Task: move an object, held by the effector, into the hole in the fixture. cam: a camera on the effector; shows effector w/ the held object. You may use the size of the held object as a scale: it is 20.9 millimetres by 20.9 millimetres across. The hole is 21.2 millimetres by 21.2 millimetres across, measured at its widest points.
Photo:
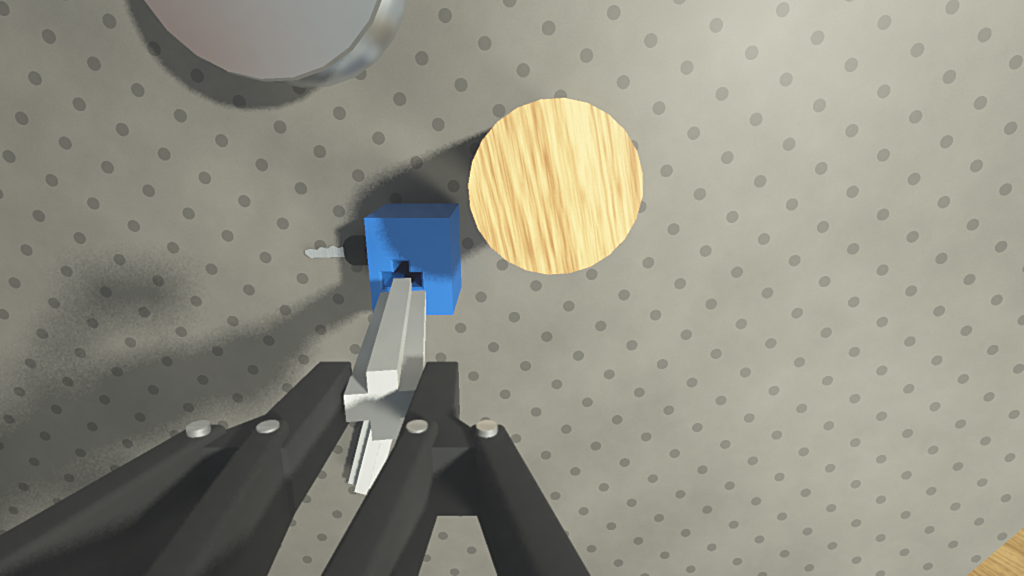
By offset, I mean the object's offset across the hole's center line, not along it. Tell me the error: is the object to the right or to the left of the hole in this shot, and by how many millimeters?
To the right, 7.0 millimeters

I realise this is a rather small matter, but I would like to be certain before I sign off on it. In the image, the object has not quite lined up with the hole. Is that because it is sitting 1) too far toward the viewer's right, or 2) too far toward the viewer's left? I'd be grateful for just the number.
1

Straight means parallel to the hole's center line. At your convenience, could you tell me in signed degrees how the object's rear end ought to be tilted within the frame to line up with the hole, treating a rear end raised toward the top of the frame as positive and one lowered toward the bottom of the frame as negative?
-3.2°

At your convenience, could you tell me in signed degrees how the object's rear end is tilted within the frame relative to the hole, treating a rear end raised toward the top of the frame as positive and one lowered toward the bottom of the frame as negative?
+3.2°

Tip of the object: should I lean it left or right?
Right.
